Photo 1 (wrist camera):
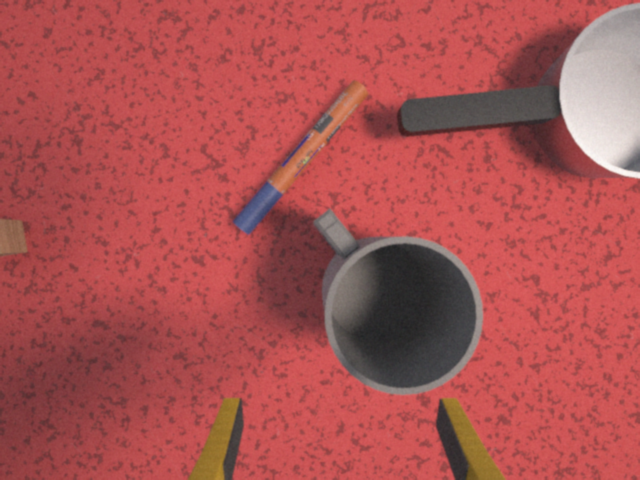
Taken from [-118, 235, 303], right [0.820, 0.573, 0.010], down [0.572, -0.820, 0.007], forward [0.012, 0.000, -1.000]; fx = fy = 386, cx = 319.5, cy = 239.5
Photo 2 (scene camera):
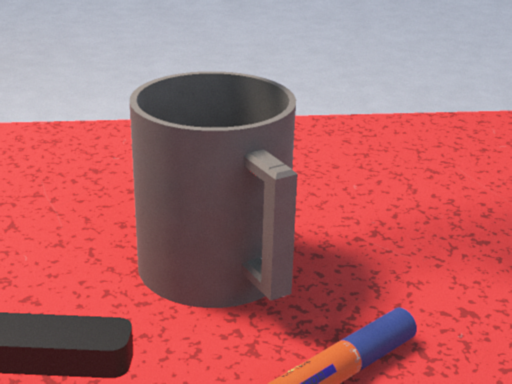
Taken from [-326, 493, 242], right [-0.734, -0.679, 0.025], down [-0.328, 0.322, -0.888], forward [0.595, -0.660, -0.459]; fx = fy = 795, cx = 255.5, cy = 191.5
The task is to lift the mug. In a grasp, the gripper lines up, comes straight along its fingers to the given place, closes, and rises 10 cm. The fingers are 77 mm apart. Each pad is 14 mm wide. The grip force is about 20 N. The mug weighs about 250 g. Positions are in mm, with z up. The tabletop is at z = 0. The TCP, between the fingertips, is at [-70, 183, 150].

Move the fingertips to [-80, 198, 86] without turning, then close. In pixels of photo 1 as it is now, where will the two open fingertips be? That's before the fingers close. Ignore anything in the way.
[265, 328] and [402, 329]

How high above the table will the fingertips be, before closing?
86 mm

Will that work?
Yes.
